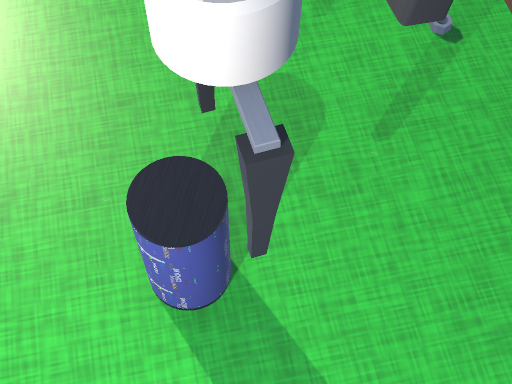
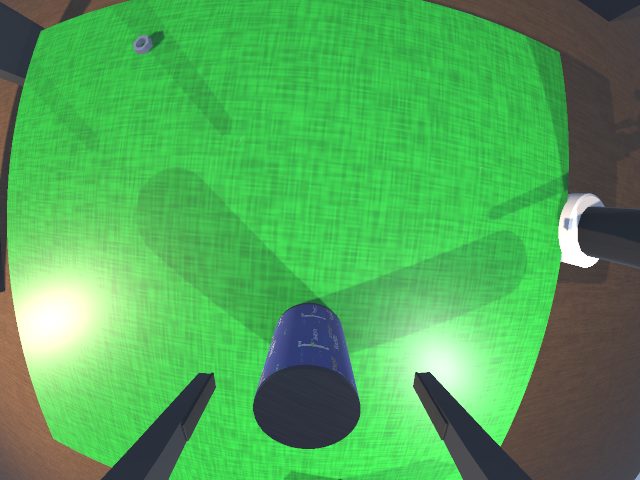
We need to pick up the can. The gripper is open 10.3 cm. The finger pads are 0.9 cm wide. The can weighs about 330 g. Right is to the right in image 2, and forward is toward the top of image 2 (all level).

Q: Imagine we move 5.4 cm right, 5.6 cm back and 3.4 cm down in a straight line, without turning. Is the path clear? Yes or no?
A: No
